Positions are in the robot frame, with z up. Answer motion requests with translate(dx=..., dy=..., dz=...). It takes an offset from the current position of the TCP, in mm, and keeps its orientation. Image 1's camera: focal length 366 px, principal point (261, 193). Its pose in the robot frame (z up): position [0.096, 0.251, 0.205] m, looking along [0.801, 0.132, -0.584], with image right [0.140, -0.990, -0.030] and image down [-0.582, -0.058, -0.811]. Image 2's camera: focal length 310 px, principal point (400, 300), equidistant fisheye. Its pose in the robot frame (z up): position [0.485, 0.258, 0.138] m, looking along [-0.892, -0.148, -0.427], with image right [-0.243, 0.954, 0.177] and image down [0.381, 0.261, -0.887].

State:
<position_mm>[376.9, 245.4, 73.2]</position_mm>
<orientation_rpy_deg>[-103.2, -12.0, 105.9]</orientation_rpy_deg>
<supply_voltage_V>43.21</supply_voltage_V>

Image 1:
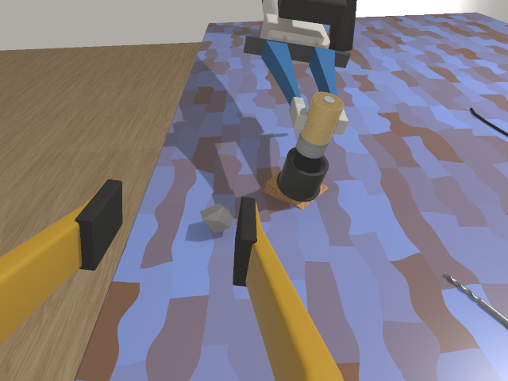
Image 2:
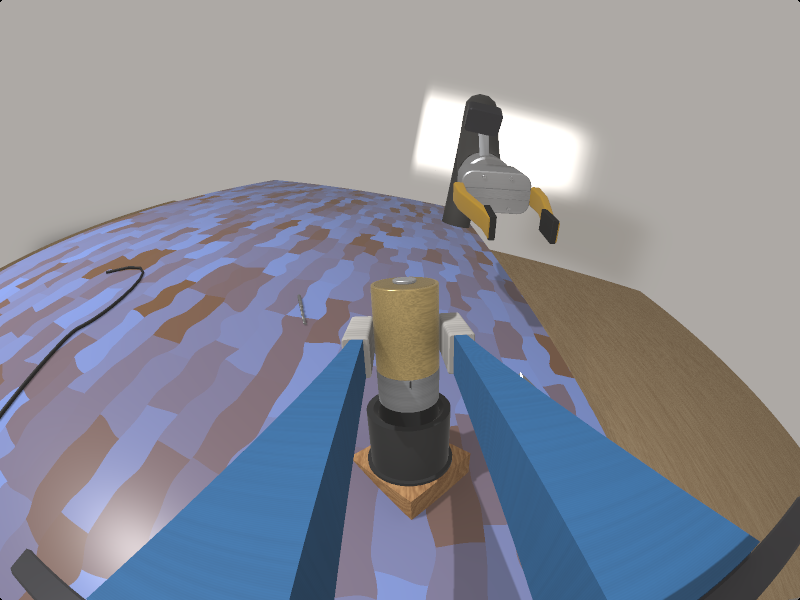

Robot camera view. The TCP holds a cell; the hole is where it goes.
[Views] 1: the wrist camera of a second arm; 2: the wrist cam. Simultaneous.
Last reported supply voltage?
43.21 V
